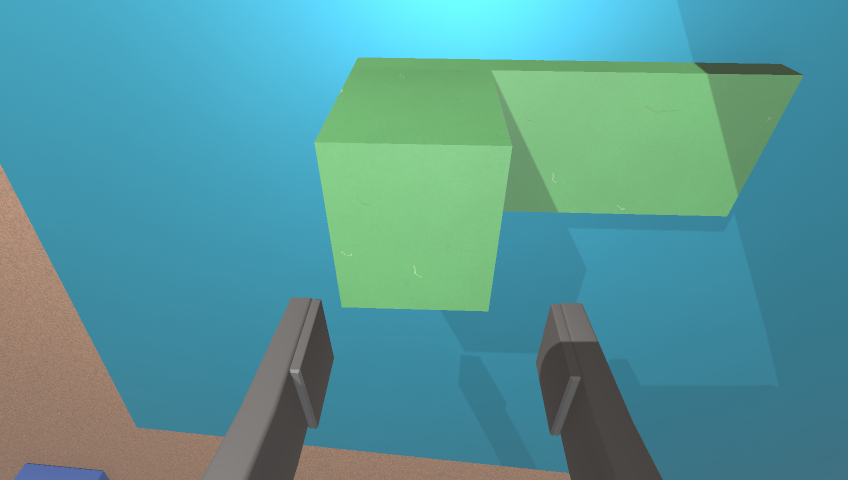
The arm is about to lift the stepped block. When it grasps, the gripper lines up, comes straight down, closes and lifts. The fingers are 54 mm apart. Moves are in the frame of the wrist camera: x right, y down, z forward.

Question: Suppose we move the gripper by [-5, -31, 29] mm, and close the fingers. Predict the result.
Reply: It's held firmly, and lifts cleanly.

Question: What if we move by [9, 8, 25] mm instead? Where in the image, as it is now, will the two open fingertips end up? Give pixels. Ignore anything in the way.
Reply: [374, 339] and [549, 343]

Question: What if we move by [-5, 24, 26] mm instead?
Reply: [329, 387] and [502, 392]

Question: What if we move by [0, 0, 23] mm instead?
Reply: [345, 313] and [521, 317]

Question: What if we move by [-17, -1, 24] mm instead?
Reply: [292, 309] and [467, 313]
